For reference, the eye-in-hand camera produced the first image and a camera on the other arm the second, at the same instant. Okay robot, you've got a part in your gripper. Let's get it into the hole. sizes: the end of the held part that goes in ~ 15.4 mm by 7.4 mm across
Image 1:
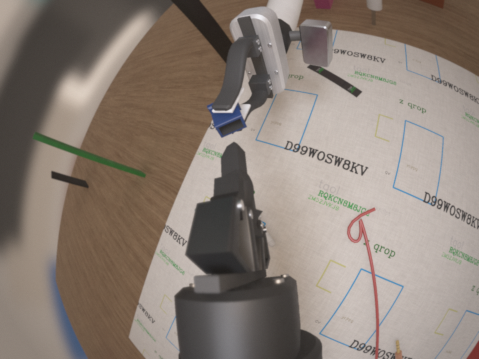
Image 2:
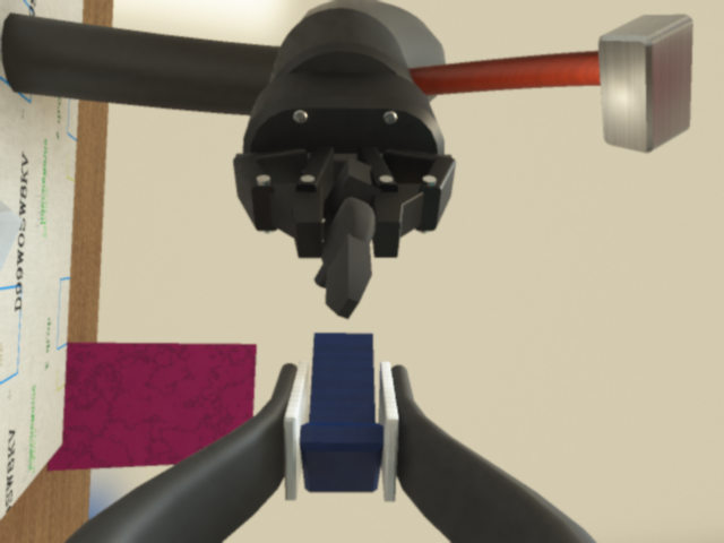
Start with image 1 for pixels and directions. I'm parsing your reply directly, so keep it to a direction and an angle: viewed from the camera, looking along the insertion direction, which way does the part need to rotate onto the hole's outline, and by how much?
clockwise 25°

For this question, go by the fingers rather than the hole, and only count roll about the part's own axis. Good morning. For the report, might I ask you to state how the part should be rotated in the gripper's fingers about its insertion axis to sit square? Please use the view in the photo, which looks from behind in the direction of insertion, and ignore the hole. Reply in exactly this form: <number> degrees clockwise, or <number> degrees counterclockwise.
26 degrees clockwise

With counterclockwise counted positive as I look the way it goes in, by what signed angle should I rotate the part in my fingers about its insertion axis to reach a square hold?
-26°

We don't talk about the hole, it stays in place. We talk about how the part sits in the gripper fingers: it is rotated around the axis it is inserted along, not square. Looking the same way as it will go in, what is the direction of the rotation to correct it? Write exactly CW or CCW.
CW

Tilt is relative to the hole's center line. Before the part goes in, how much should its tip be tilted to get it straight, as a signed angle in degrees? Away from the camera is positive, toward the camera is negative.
+2°

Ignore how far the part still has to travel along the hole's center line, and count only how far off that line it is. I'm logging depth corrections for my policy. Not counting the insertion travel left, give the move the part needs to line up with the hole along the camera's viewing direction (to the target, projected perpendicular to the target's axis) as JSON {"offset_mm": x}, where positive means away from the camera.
{"offset_mm": 0.8}

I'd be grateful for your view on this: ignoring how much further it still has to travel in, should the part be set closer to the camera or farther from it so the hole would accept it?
farther

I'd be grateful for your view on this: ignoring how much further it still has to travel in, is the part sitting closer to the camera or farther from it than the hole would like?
closer

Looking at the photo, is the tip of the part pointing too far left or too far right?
It's pointing too far right.

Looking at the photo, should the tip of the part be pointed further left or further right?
It should be pointed further left.

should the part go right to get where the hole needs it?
yes
